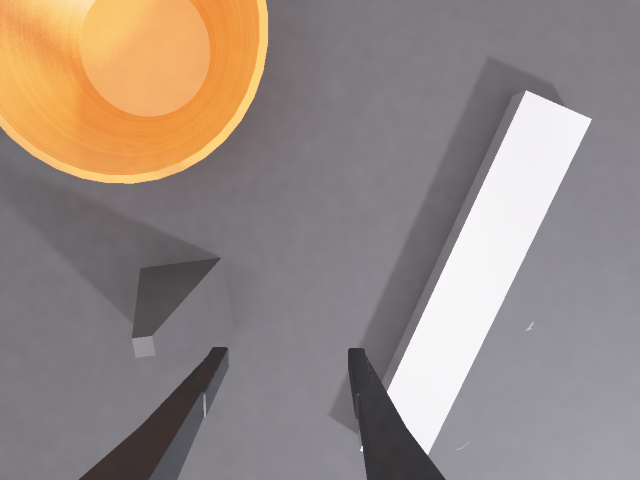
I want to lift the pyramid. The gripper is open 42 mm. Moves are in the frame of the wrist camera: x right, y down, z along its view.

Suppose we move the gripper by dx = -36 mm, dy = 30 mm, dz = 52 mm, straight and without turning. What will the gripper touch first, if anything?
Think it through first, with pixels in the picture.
Path of the gripper's tip: (288, 358) to (220, 391)
Height above the table: 83 mm to 37 mm
Nothing is in the way.
Answer: Nothing

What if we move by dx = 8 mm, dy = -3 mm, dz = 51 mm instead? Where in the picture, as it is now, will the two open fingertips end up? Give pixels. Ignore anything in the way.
(268, 321) and (358, 322)

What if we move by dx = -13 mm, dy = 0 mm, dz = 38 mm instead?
(216, 334) and (312, 335)
